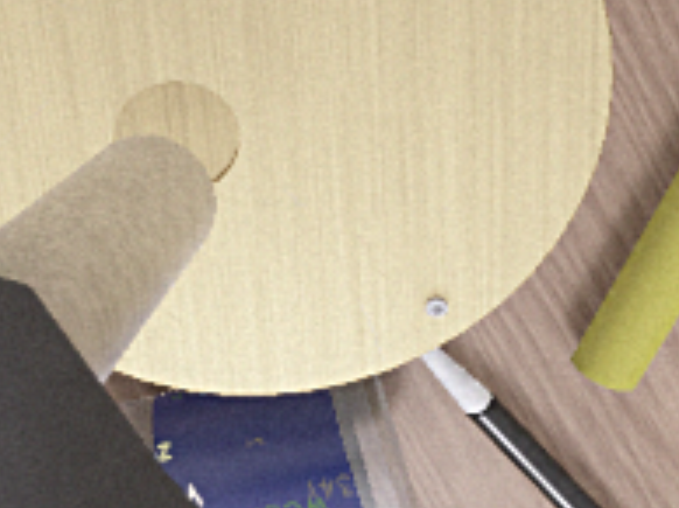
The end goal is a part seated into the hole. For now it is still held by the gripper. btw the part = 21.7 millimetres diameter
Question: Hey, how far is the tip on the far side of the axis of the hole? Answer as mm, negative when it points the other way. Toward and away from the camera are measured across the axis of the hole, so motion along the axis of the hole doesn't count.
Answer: -2.2

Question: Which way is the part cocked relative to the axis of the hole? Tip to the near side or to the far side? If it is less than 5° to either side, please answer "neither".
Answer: far side

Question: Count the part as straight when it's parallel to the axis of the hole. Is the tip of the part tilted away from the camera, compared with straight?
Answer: Yes

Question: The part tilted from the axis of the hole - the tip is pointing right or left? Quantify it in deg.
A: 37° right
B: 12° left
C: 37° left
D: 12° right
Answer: D

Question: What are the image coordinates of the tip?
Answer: (147, 201)

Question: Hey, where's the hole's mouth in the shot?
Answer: (175, 139)

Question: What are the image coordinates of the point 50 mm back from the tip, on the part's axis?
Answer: (52, 298)

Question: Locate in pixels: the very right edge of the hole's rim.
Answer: (240, 141)

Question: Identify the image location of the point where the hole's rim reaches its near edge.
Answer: (177, 81)

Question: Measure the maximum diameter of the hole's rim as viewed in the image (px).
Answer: 128 px

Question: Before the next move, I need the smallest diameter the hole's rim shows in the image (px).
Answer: 114 px

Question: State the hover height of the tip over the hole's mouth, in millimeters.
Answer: 29.4 mm

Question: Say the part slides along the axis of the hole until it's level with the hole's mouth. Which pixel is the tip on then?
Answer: (151, 127)

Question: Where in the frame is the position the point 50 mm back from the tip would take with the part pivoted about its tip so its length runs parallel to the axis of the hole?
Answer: (137, 384)
